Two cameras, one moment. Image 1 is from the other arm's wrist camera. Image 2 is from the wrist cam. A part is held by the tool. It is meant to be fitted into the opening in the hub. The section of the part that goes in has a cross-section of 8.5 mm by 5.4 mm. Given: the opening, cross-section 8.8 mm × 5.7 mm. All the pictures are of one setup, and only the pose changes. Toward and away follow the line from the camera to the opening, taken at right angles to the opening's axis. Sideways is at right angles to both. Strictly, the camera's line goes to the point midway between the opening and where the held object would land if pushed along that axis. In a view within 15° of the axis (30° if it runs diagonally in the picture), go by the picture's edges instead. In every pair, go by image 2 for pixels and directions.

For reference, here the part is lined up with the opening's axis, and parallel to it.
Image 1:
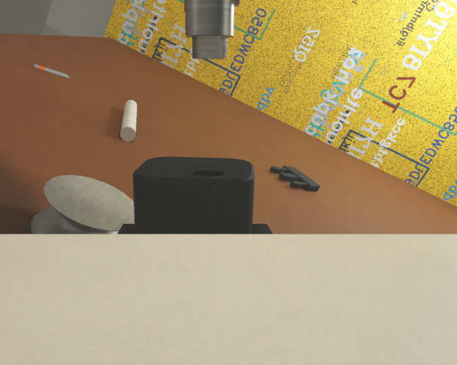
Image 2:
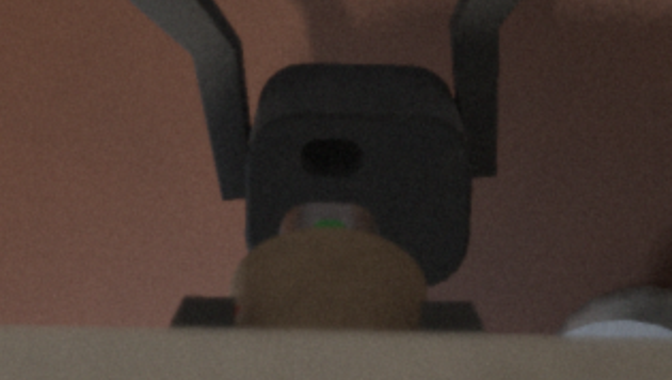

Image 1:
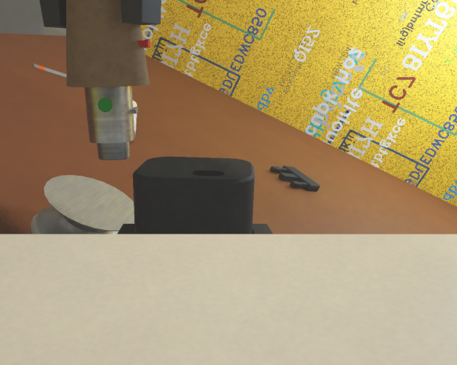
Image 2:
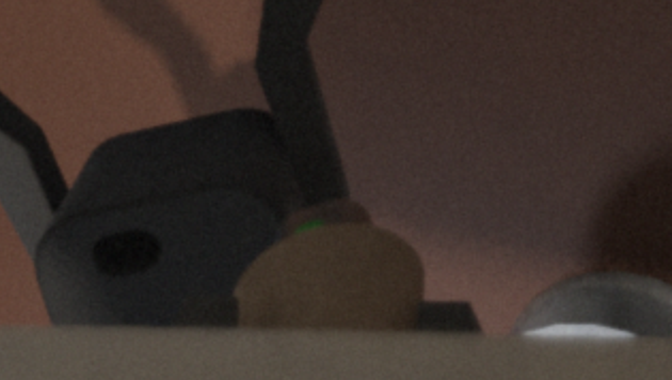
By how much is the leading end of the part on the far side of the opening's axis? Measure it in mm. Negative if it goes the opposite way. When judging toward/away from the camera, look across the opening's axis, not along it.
-10
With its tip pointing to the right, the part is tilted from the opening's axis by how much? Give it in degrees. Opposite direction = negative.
0
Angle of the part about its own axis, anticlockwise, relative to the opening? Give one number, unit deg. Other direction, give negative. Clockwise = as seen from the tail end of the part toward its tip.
7
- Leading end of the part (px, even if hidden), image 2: (329, 230)
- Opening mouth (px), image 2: (126, 253)
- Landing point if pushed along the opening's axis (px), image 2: (330, 220)

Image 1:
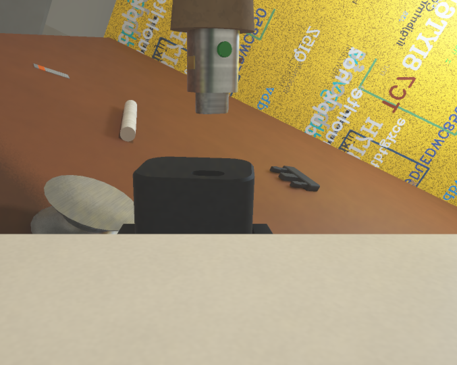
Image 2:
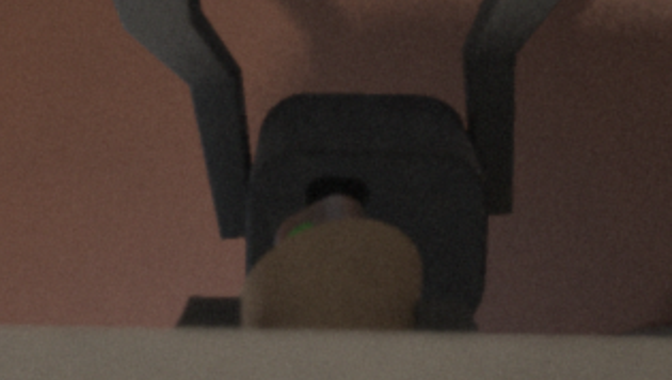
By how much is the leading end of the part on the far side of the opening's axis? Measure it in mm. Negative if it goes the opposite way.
-1
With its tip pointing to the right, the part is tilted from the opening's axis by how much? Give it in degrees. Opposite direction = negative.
0
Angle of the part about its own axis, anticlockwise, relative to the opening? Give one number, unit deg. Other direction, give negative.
32
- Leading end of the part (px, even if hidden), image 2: (329, 228)
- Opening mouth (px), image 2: (337, 197)
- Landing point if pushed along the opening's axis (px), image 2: (330, 187)

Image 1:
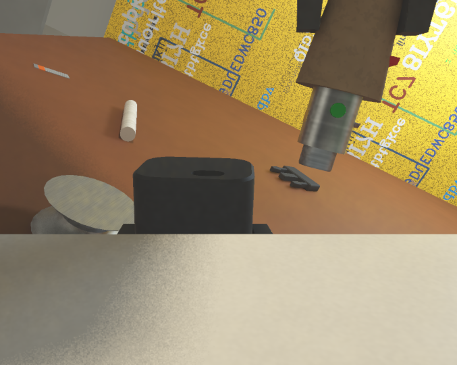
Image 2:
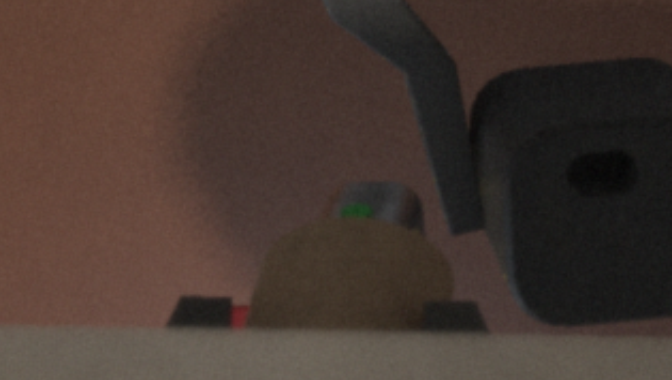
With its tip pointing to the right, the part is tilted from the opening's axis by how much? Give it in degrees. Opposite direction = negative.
14
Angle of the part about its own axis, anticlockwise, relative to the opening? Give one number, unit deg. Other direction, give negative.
1
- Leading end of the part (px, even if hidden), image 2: (381, 204)
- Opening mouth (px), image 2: (603, 174)
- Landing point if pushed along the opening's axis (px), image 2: (380, 197)

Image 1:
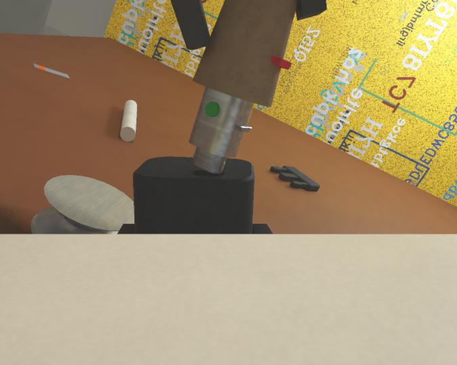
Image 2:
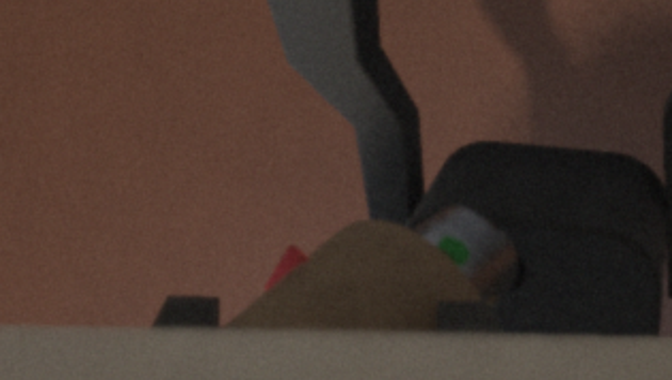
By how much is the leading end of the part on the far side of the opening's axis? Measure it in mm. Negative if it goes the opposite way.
-4
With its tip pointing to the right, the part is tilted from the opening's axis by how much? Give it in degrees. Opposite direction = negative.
16
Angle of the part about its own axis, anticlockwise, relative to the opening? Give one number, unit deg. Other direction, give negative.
-30
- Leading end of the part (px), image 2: (487, 244)
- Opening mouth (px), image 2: (488, 268)
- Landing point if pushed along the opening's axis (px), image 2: (490, 237)
